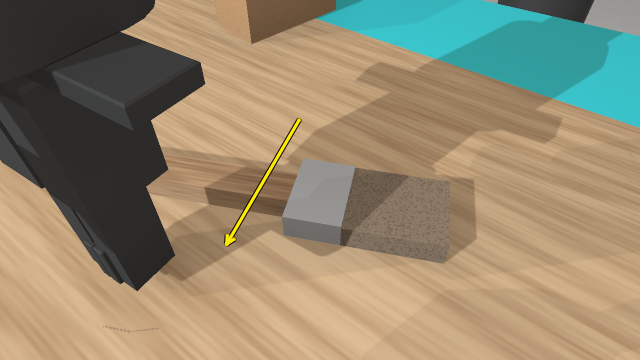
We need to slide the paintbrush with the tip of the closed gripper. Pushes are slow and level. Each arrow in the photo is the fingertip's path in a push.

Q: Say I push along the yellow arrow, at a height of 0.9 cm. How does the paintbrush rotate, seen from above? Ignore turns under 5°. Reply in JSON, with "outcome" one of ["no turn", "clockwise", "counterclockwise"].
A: {"outcome": "counterclockwise"}
